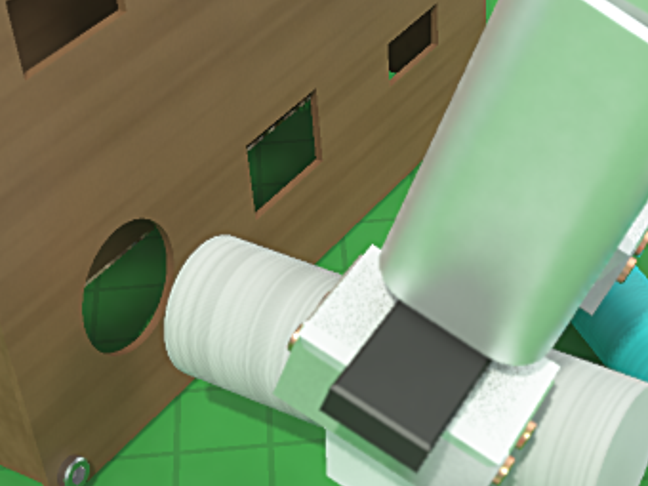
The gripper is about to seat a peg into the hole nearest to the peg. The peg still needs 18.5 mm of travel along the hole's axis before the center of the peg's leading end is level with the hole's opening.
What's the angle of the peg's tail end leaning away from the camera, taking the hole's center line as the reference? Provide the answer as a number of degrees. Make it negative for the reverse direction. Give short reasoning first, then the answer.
If it were straight, the peg would be seen about 58° from end-on
It's seen about 58° from end-on
Its tail end leans 58 - 58 = 0°
Answer: 0

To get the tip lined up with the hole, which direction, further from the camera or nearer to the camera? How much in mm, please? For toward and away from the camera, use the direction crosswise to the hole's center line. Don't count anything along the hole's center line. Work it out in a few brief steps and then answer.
Tip at (210, 305), hole at (129, 288)
Gap along the axis ≈ 18.5 mm
Pushed straight in, it lands at (127, 275)
Its miss has a component of 6.3 px nearer to the camera
Scale that way ≈ 3.28 px/mm
Offset = 6.3 / 3.28 = 1.9 mm
Answer: 1.9 mm further
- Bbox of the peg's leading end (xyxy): [164, 235, 252, 374]
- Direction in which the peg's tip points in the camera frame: [-0.87, -0.36, 0.34]
